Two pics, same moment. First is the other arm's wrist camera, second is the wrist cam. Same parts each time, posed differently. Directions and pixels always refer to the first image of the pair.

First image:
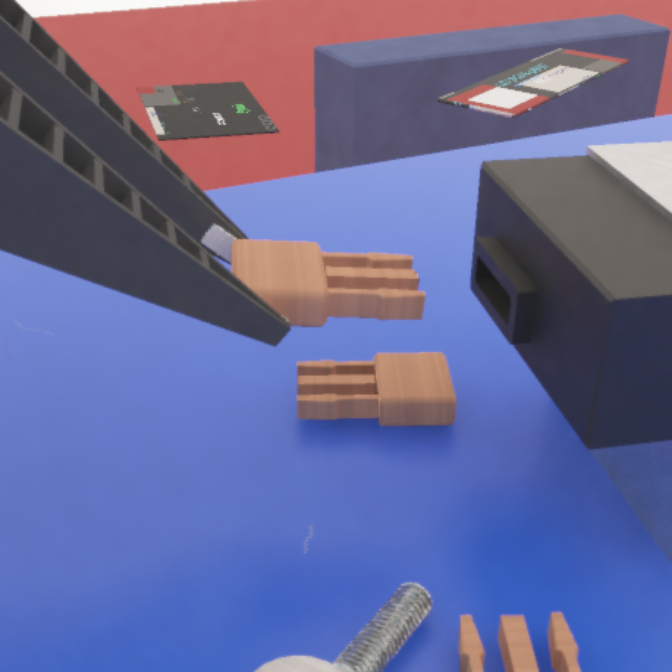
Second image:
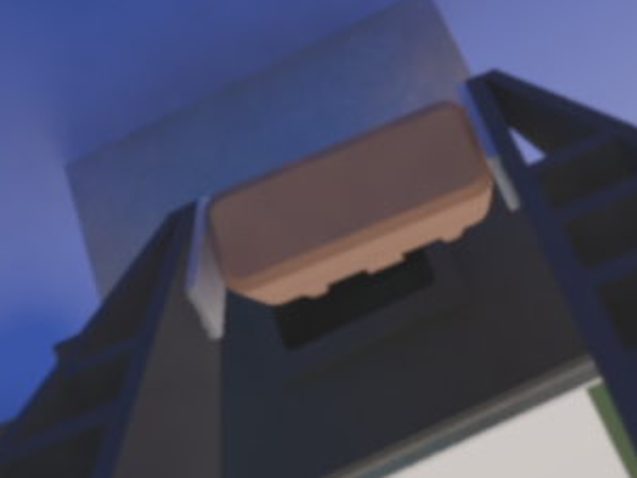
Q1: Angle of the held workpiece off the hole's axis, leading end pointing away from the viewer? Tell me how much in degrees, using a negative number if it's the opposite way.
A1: -3.8
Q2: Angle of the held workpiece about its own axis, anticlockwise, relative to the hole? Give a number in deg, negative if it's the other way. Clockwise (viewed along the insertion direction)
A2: -2.0
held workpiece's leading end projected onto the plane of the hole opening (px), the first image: x=480, y=281

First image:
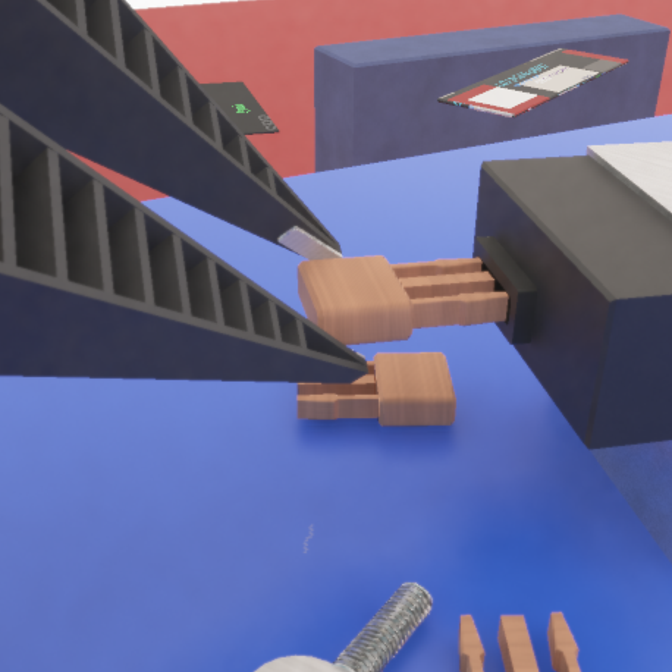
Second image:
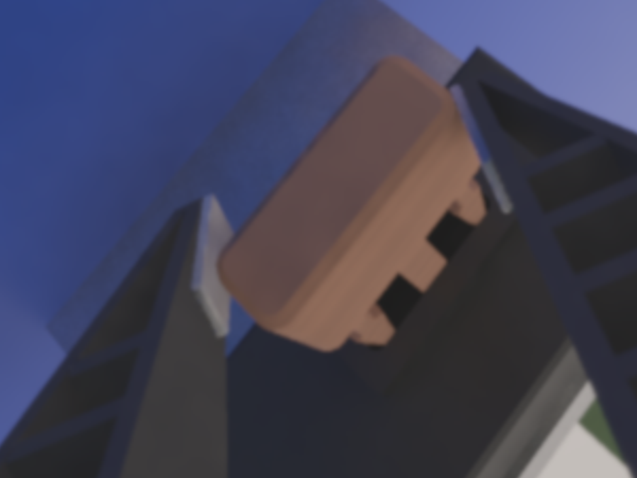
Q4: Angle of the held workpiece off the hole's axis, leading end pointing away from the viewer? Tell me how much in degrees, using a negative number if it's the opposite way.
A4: -0.1
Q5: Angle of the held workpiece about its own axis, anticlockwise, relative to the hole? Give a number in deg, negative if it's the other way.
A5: 0.0
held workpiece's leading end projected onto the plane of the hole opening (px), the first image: x=492, y=288

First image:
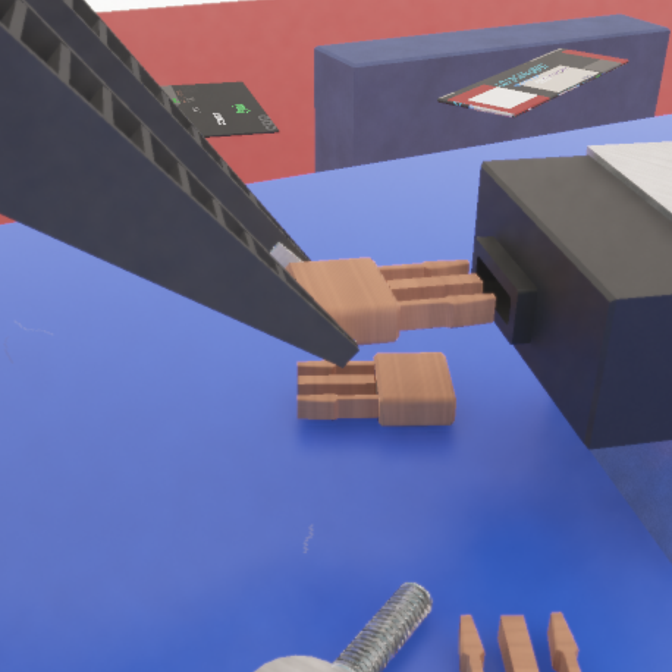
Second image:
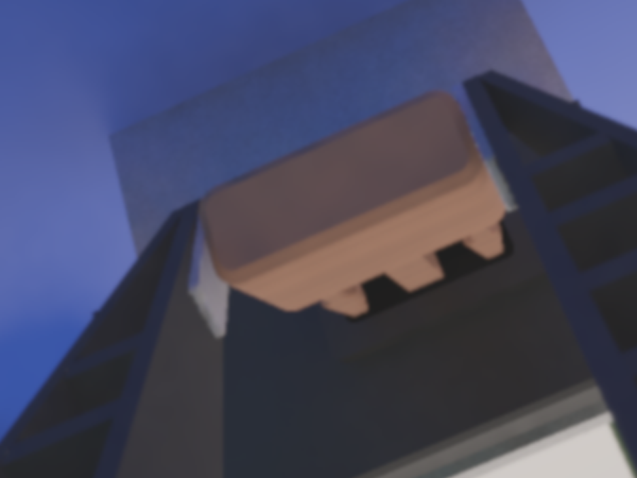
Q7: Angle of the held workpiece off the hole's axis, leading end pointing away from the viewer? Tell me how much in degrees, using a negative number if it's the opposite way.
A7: 0.0
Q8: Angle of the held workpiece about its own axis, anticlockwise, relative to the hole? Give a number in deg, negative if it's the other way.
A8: 0.0
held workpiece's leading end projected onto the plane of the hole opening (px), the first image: x=492, y=289

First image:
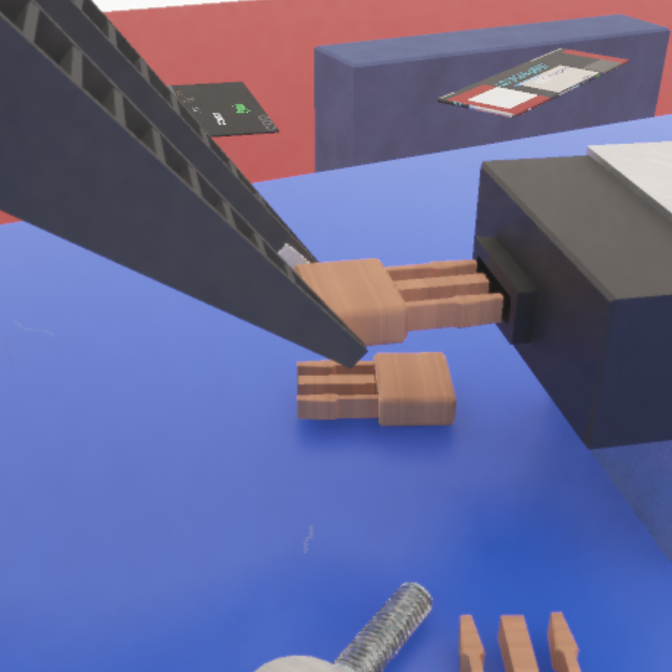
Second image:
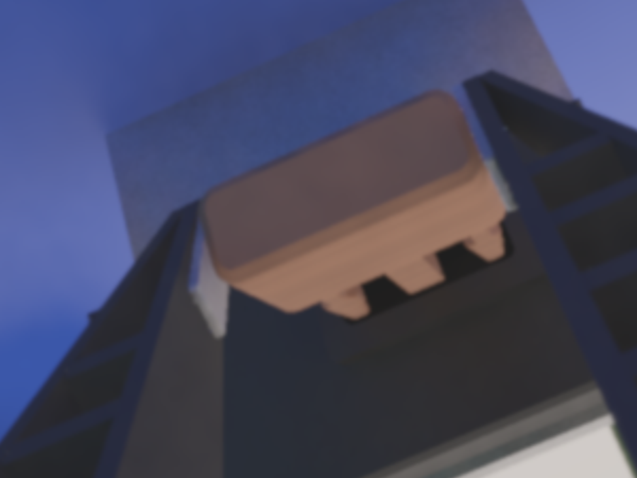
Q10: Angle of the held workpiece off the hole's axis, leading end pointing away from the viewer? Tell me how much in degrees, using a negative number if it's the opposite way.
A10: -0.3
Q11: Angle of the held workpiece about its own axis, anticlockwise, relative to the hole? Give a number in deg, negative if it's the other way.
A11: 0.0
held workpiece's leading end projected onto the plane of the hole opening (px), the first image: x=492, y=289

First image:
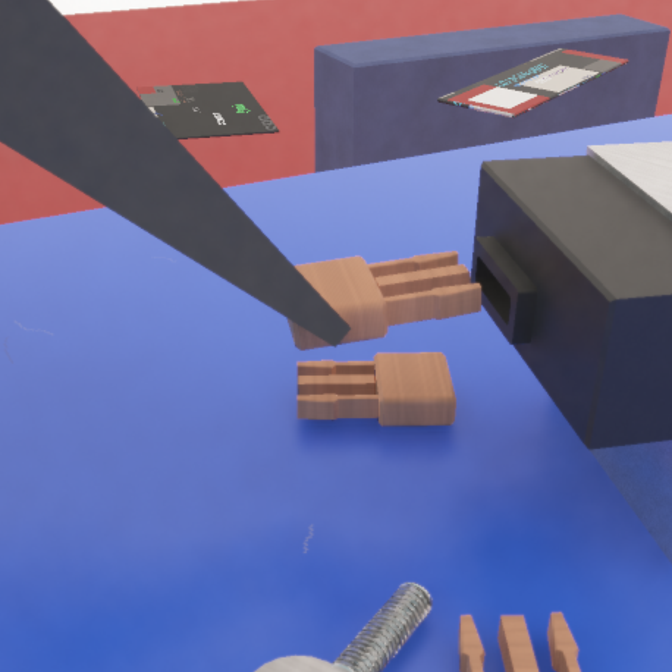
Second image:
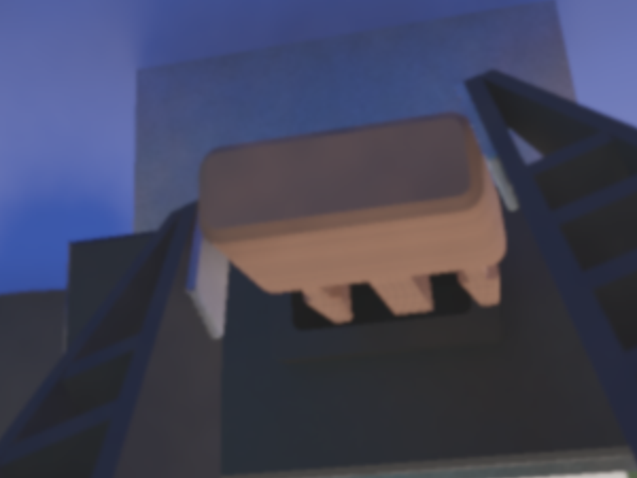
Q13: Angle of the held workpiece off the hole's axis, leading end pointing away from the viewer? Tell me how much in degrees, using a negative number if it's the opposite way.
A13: -3.7
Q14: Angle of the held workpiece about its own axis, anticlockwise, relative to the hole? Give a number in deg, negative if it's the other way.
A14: 0.7
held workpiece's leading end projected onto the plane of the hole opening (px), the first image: x=485, y=279
